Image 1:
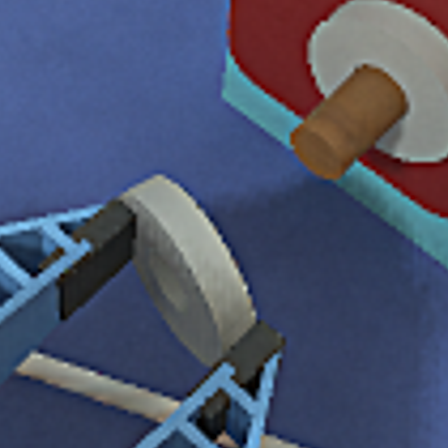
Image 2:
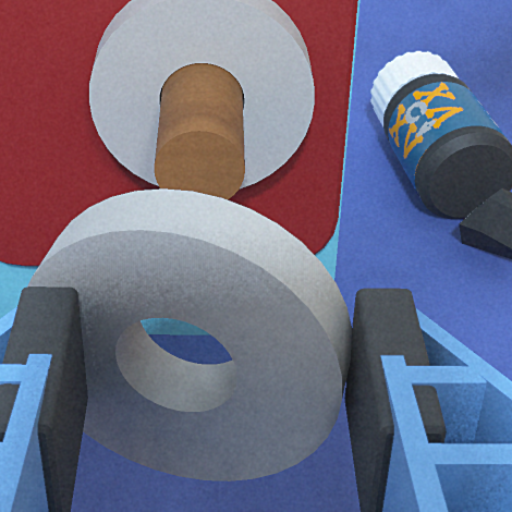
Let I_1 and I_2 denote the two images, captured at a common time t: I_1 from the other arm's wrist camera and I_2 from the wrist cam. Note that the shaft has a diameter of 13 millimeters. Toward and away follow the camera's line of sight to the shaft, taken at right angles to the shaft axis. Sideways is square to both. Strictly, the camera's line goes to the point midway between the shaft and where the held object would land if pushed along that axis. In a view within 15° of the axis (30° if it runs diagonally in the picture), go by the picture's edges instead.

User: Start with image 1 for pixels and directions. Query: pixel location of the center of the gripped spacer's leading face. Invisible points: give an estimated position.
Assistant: [201, 261]
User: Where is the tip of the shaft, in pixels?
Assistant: [315, 154]
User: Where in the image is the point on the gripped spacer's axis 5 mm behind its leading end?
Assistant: [179, 274]
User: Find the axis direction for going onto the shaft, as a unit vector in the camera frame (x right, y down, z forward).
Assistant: [0.71, -0.60, 0.36]
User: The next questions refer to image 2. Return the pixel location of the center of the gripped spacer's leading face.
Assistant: [195, 320]
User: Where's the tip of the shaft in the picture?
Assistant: [199, 170]
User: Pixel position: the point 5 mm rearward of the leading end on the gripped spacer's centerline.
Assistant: [182, 350]
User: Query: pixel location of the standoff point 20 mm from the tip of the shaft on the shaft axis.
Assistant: [196, 256]
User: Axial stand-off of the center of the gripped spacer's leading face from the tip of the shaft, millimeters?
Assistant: 33 mm
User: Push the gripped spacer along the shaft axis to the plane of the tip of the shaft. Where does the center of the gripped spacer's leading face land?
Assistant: [200, 162]
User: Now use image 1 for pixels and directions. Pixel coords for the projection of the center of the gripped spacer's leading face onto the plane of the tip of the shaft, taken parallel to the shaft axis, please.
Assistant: [317, 150]
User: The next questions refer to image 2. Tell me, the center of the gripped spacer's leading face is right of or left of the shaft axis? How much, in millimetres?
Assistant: 0 mm
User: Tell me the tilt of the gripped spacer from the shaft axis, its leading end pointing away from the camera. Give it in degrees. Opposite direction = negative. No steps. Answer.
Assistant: -1
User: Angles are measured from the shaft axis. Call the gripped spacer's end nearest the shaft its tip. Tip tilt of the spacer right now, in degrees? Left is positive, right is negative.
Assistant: -15°
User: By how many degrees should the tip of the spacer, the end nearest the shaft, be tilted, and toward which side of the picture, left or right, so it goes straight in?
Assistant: 15° to the left
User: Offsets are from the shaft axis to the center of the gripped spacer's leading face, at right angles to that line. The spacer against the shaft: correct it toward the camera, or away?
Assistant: away
